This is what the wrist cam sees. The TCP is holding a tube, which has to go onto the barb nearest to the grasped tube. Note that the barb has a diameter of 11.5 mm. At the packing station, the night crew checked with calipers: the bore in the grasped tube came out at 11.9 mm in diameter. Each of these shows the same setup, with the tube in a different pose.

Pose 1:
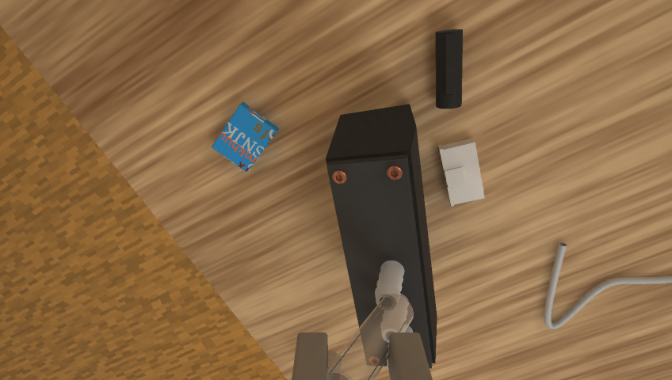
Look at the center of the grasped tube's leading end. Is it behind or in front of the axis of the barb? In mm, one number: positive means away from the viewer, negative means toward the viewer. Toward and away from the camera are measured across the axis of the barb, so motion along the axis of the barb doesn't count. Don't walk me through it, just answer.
1
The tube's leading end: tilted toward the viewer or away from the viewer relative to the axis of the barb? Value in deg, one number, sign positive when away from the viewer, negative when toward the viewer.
6
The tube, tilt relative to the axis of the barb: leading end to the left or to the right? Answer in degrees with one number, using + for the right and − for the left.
16

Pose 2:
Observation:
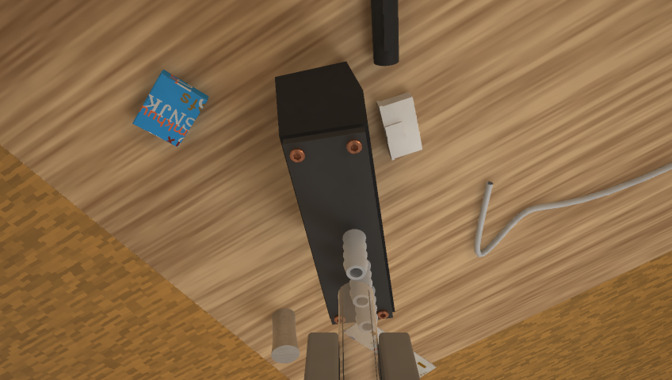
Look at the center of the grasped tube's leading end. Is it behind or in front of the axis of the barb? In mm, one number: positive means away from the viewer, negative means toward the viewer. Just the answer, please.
2
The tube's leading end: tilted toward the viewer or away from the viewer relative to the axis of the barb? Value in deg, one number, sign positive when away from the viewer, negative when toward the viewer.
3
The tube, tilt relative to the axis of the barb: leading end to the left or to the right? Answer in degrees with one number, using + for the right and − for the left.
0

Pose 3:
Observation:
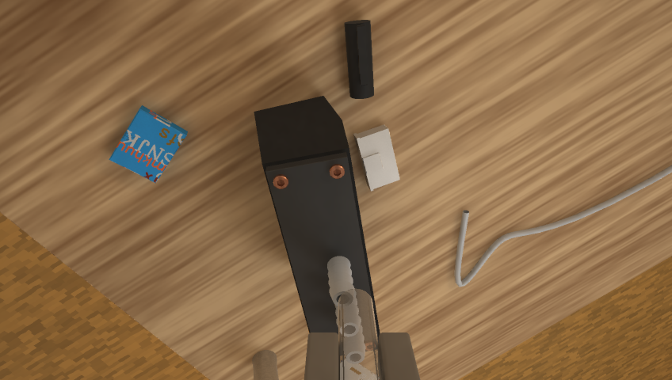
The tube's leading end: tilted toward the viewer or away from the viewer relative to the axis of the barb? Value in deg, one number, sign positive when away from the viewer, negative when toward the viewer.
9
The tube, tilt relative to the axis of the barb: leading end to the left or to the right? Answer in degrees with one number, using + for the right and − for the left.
3
